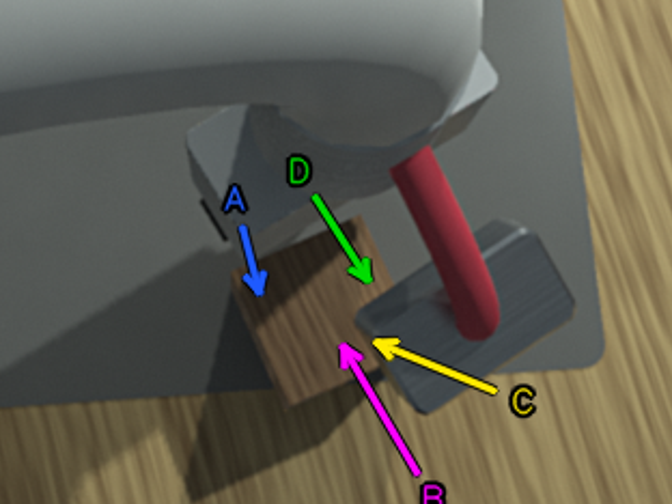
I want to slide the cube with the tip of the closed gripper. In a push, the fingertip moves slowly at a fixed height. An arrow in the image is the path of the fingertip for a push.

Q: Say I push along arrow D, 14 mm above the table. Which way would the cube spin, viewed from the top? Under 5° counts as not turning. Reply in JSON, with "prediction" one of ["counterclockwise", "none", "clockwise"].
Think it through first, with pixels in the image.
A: The push goes from (315, 197) to (367, 279).
In the image, it goes mostly down.
The center of mass is at (321, 315).
The push's line passes right of the center of mass.
Pushing down, right of the center of mass, turns it clockwise.
Answer: {"prediction": "clockwise"}
